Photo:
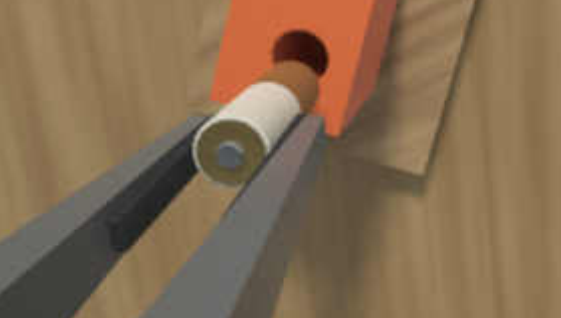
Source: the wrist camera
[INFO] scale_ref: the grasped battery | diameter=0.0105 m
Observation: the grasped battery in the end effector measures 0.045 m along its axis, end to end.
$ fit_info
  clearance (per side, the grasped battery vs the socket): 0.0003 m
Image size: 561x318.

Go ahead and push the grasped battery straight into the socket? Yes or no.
No. Tilt the grasped battery's tail end 4° to the left, pivoting on its tip. Shift the grasped battery 0.5 mm to the left and 4.0 mm toward the top of the picture. Then guide it straight in.
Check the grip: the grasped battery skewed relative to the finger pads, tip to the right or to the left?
Left
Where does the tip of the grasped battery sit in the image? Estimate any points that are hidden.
(292, 88)
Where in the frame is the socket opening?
(299, 59)
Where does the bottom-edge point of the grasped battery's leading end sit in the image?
(294, 113)
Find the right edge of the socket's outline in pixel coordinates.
(327, 59)
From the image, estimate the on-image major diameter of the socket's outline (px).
57 px
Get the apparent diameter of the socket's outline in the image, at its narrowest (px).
54 px
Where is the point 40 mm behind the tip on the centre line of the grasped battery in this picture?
(238, 145)
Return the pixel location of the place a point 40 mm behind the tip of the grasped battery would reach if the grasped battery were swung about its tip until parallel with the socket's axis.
(220, 146)
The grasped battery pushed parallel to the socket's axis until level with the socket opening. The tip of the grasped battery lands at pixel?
(303, 78)
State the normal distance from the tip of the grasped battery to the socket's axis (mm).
4.0 mm
